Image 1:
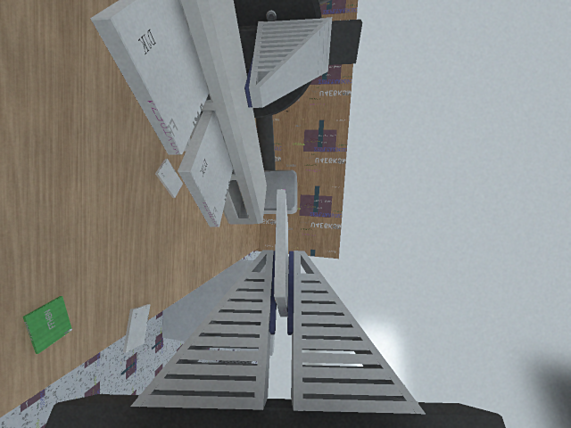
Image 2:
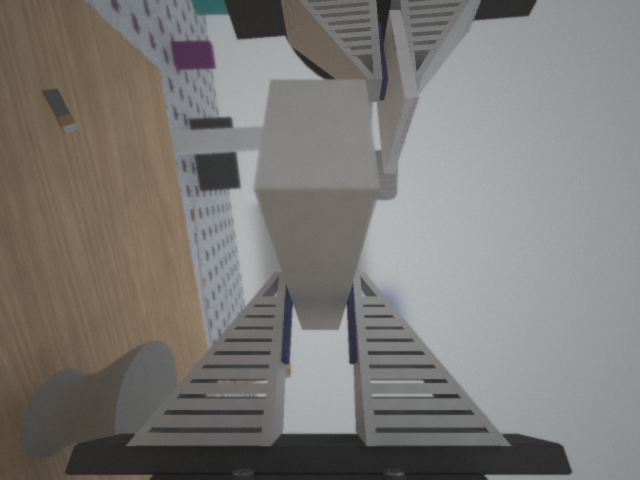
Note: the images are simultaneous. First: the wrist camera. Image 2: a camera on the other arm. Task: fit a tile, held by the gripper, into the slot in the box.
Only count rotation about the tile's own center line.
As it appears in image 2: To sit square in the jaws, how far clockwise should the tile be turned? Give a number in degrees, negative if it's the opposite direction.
-4
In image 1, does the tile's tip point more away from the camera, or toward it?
away
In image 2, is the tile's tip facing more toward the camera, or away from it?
toward
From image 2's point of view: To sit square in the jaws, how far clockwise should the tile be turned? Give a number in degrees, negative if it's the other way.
-4
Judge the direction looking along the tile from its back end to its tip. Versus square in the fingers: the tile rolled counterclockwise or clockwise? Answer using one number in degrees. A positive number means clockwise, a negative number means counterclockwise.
-4
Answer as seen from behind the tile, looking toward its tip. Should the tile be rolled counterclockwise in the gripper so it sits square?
no
